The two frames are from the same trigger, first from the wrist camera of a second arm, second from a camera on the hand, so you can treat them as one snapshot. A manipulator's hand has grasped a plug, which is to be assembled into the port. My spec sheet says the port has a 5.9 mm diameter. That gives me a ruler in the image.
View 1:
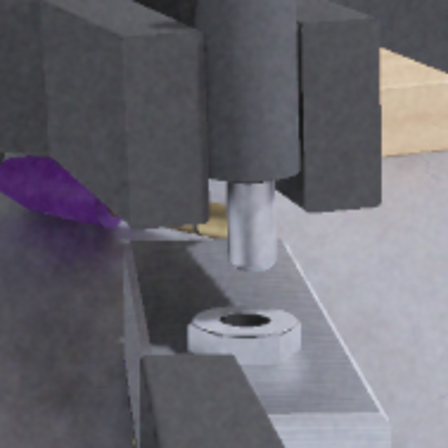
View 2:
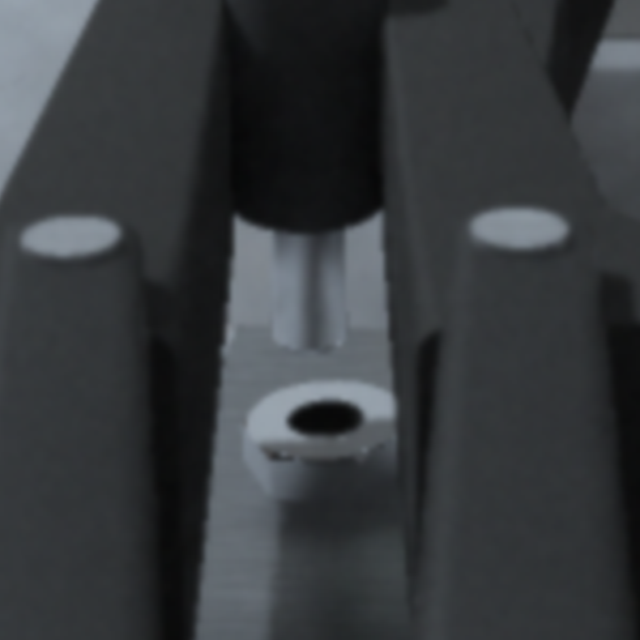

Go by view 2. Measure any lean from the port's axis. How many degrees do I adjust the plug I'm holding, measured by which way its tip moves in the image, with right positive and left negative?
2.3°

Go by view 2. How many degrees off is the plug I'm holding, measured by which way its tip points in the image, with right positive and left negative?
-2.3°

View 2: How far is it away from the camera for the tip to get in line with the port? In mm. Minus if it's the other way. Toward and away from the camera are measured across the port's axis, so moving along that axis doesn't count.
0.1
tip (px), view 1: (252, 267)
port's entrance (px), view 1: (245, 320)
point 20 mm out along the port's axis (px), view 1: (246, 146)
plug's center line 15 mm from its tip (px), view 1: (249, 136)
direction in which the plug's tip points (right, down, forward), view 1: [0.05, 0.97, 0.24]
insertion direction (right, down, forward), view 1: [0.01, 0.97, 0.23]
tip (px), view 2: (309, 344)
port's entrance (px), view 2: (325, 419)
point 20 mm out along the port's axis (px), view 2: (311, 166)
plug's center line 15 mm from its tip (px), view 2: (306, 151)
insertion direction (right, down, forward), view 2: [0.05, 0.97, 0.22]
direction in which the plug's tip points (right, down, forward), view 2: [0.01, 0.98, 0.21]
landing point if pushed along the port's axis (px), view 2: (314, 420)
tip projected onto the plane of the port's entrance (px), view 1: (252, 319)
